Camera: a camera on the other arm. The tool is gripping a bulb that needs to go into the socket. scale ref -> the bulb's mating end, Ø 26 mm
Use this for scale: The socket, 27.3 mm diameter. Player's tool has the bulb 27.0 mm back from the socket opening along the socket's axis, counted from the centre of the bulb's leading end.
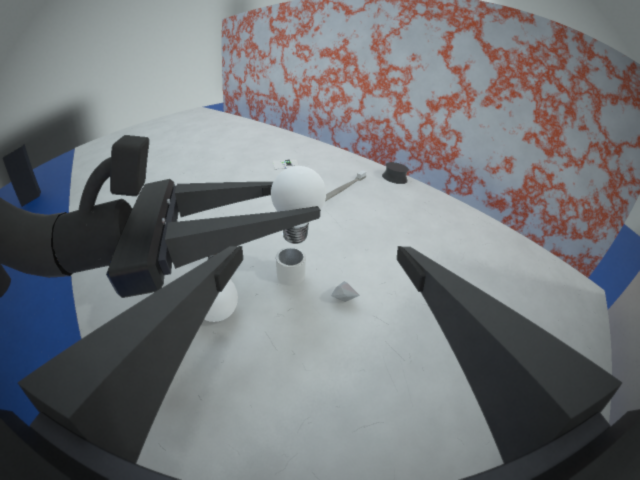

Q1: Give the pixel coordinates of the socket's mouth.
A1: [290, 256]

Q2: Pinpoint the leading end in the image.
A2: [295, 235]

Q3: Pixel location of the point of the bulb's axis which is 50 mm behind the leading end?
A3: [298, 198]

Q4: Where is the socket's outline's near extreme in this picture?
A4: [290, 265]

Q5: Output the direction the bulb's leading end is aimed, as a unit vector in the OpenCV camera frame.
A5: [-0.12, 0.64, 0.76]

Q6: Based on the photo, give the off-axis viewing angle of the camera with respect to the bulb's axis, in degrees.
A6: 41°

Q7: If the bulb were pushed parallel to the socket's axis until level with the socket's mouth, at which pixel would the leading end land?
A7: [294, 254]

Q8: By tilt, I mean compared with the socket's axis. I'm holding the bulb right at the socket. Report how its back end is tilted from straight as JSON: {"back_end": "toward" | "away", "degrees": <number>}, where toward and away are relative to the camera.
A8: {"back_end": "toward", "degrees": 11}

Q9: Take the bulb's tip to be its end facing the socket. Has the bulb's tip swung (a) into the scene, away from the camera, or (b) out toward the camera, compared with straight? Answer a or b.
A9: a

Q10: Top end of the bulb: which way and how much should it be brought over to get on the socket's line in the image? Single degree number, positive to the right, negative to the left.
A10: -2°

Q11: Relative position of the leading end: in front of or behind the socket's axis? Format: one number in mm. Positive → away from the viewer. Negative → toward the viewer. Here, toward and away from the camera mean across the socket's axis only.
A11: 3.5
